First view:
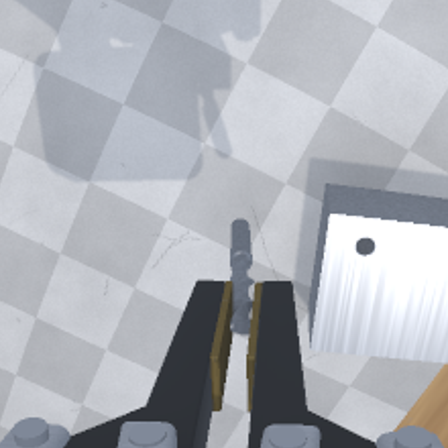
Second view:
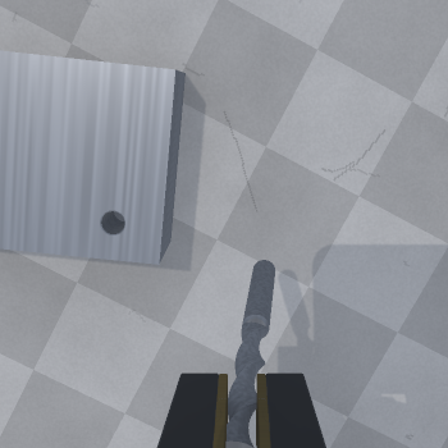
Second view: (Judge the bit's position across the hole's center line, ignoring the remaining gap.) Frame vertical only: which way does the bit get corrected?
Toward the top
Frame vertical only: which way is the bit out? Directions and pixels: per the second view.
Toward the bottom
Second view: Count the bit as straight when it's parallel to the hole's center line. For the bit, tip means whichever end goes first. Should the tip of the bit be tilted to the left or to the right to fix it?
The tip should be tilted to the left.
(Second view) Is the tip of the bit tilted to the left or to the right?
The tip is tilted to the right.
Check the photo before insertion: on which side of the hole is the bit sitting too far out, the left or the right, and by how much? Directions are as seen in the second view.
The right, 35 mm
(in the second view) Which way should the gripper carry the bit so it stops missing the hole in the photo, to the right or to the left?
It should carry it to the left.
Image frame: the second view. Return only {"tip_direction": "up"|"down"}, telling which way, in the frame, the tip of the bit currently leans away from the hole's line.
{"tip_direction": "up"}
